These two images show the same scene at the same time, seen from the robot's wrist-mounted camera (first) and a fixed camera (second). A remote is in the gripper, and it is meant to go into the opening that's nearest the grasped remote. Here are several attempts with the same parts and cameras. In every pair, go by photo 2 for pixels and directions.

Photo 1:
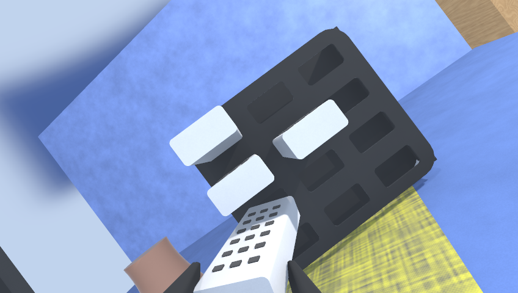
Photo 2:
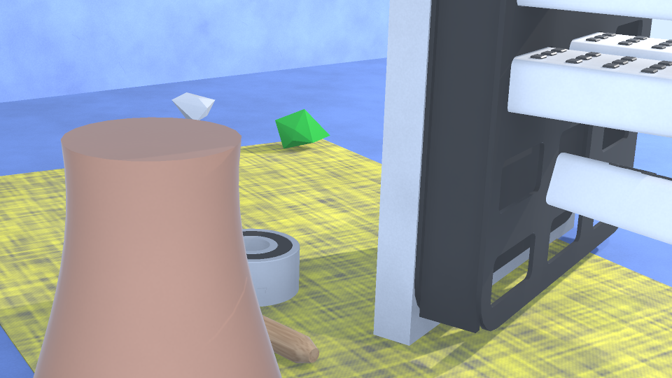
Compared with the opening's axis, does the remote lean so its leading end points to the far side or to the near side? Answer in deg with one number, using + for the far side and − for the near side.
17
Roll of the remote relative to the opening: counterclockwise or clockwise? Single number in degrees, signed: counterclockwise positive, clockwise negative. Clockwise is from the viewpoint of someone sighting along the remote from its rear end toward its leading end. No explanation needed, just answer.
-16
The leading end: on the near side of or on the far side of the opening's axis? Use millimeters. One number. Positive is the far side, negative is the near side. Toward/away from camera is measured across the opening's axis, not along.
1.5
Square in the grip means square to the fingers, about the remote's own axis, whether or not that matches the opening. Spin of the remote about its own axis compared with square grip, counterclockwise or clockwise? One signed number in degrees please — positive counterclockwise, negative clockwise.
22
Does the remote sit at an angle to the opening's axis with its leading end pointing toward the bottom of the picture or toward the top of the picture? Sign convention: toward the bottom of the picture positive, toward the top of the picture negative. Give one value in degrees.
-5
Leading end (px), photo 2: [582, 183]

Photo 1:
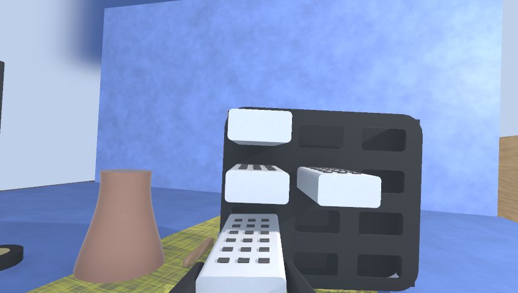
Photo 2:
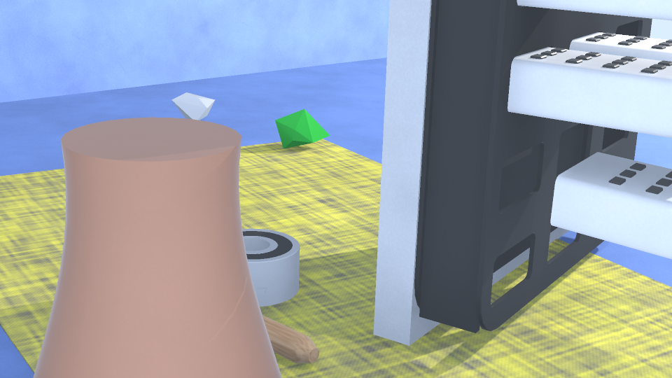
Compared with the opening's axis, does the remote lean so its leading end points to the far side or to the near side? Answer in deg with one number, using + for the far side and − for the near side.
2
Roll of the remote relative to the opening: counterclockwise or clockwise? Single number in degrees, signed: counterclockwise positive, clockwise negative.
3
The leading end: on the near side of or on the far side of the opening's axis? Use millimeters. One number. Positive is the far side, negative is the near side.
-0.4
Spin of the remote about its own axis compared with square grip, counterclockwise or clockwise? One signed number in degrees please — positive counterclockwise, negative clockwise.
0
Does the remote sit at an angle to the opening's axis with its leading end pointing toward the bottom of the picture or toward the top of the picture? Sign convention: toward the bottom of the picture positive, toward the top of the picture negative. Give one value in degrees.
-3
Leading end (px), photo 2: [575, 187]

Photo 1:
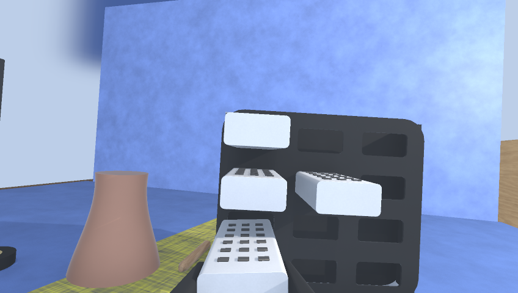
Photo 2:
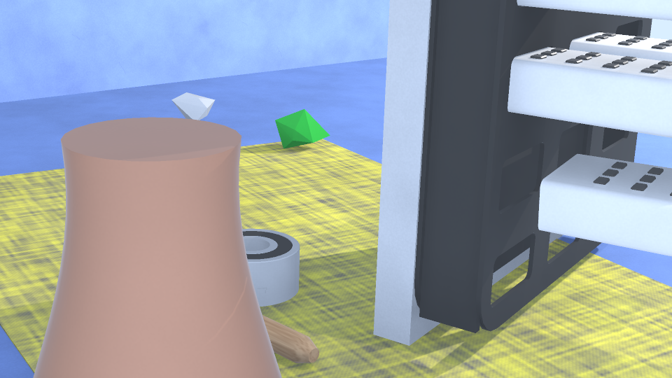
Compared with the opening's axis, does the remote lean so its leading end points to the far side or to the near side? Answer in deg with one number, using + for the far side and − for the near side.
0
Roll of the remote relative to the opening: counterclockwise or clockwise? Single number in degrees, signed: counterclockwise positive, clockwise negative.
4
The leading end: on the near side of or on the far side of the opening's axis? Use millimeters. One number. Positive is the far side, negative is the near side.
-2.6
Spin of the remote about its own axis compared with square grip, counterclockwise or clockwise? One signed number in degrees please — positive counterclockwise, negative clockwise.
0
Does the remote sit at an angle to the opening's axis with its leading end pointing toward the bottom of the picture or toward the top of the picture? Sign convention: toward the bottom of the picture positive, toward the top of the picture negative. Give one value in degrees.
1
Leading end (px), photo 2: [559, 190]

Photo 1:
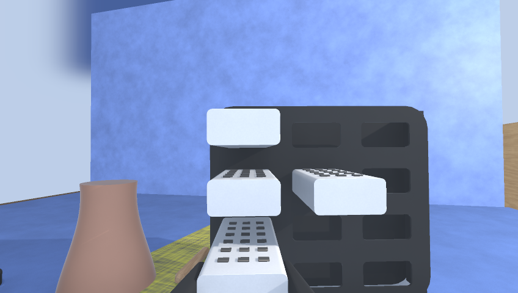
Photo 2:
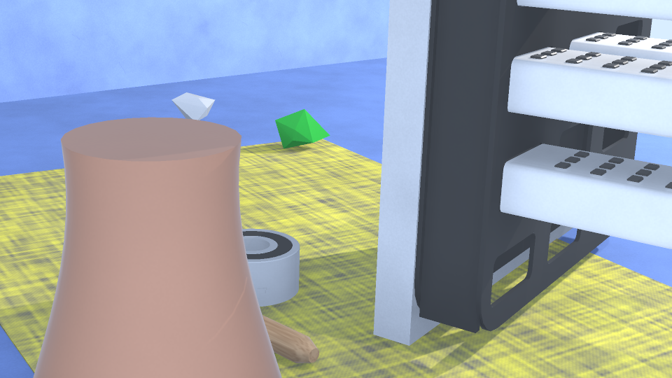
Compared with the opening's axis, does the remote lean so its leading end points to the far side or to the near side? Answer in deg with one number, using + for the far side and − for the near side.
0
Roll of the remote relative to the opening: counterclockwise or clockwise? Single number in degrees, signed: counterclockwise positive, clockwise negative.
0
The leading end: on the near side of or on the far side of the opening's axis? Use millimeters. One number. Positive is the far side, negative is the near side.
0.0
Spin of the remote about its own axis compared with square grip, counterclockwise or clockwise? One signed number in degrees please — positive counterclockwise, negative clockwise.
0
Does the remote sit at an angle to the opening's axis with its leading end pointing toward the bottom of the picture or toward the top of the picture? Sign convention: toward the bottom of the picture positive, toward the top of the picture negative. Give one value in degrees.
0
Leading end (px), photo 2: [522, 176]

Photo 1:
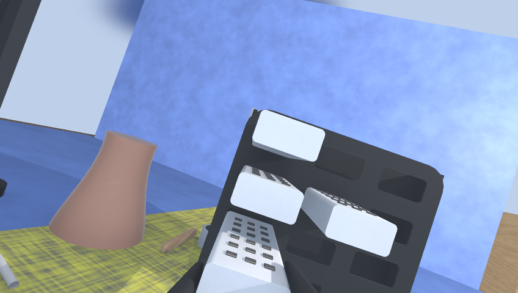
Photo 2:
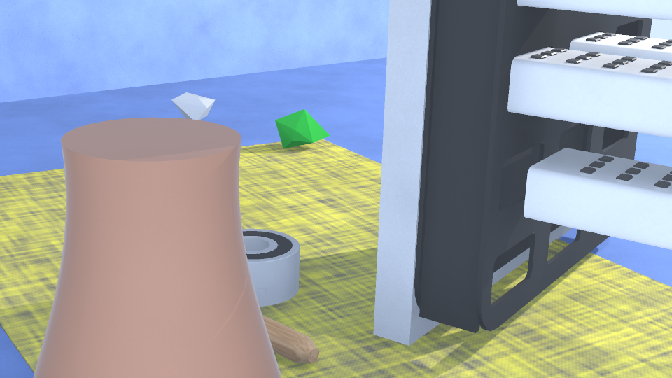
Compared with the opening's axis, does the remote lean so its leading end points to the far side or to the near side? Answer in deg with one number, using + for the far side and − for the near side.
0
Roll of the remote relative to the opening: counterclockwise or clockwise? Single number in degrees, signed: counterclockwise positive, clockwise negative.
0
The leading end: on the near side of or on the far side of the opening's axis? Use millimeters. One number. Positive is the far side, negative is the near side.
-0.1
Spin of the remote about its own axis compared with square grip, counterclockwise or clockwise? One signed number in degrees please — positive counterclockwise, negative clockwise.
-20
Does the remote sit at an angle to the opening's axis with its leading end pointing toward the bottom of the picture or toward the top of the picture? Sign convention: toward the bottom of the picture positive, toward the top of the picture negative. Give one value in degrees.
0
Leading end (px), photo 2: [546, 181]
